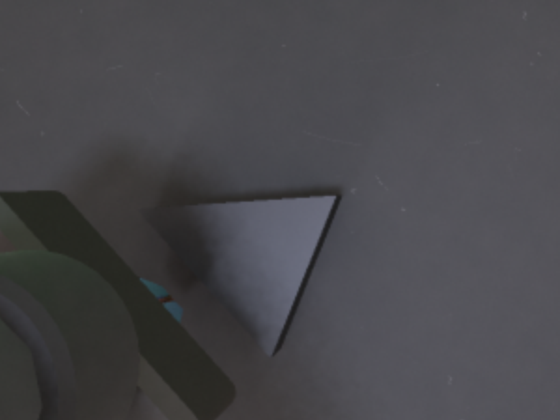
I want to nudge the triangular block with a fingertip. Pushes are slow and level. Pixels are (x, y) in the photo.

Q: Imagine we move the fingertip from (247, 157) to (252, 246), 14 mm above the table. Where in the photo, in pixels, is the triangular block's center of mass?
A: (253, 251)

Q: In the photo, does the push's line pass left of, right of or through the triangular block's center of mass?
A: Through it

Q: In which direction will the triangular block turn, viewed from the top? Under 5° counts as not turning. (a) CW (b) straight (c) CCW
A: b
